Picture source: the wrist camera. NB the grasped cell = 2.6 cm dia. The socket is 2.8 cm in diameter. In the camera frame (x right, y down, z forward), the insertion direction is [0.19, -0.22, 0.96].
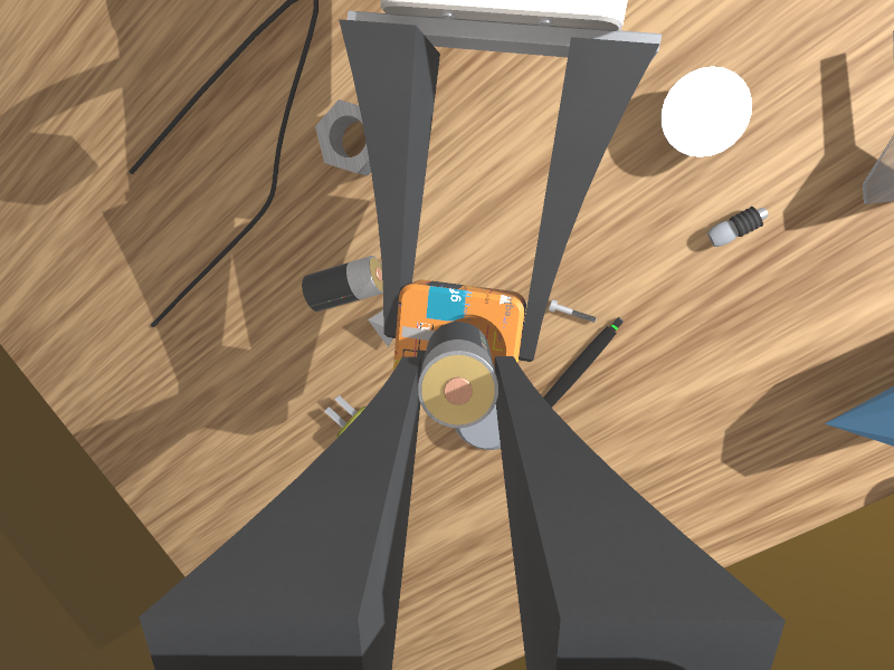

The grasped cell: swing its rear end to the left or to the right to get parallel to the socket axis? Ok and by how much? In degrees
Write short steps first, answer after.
Leading end at [457, 352]
50 mm back along its center line: [458, 390]
If it were straight, that would be at [430, 390]
The difference has a component of 26.9 px to the right
At about 3.06 px/mm, that's 26.9 / 3.06 = 8.8 mm
Its rear end leans asin(8.8 / 50) = 10° that way, so its leading end points to the left
Final answer: 10° left
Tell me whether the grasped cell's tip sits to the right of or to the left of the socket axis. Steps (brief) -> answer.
Leading end at [457, 352], socket at [468, 351]
Gap along the axis ≈ 2.2 mm
Pushed straight in, it lands at [458, 350]
Its miss has a component of 9.8 px to the left
Scale that way ≈ 2.37 px/mm
Offset = 9.8 / 2.37 = 4.1 mm
Final answer: left
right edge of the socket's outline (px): [502, 352]
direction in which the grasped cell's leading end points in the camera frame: [0.02, -0.22, 0.98]
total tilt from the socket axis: 10°
